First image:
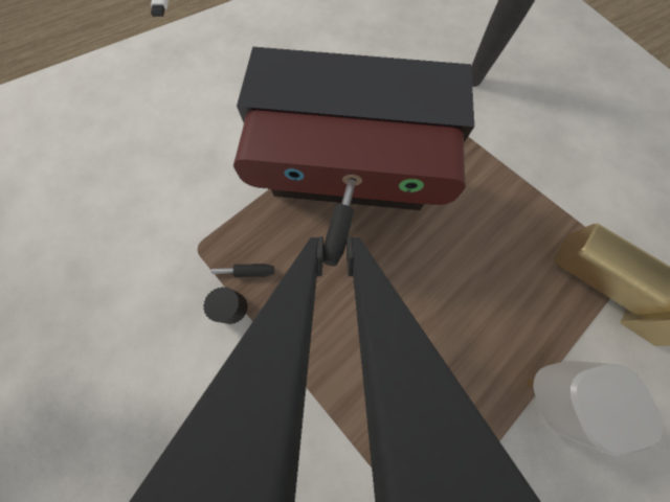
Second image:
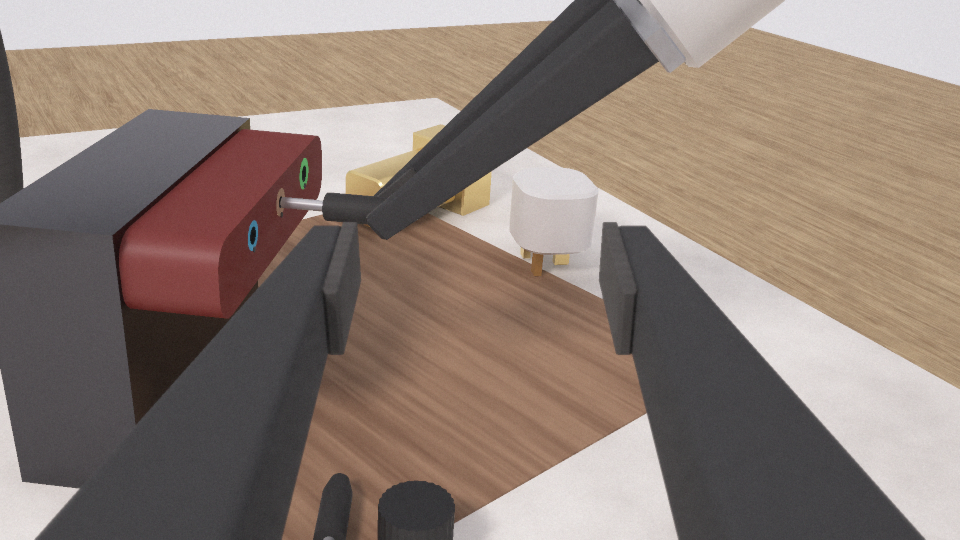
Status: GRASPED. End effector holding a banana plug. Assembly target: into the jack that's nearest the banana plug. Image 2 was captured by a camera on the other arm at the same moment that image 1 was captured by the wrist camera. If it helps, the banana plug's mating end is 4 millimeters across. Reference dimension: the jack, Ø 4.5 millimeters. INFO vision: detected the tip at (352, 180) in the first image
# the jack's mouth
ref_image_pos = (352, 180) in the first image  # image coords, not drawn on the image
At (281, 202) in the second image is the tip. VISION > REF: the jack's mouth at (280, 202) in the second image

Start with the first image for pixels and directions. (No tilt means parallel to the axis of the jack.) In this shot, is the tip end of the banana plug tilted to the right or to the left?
It's tilted to the right.
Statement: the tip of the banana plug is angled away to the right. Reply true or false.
true
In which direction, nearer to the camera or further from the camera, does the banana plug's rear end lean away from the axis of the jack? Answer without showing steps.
nearer
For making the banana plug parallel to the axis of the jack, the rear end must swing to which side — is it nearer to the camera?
no
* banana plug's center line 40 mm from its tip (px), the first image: (333, 248)
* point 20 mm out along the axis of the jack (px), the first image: (348, 214)
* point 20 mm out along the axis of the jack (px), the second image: (334, 207)
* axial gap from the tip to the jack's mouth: 0.4 mm
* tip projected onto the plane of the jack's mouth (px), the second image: (280, 202)
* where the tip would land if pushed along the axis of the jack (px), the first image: (352, 180)
